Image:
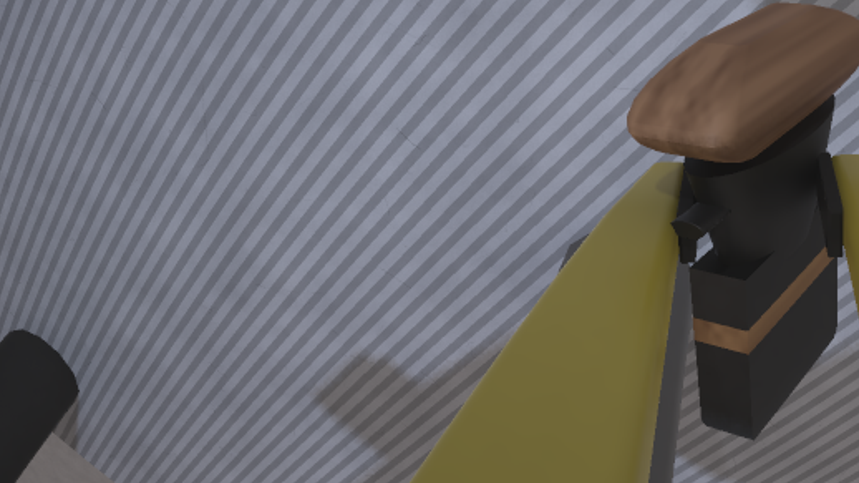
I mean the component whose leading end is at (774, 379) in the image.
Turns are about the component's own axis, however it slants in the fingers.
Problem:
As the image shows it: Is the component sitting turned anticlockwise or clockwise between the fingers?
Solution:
Clockwise
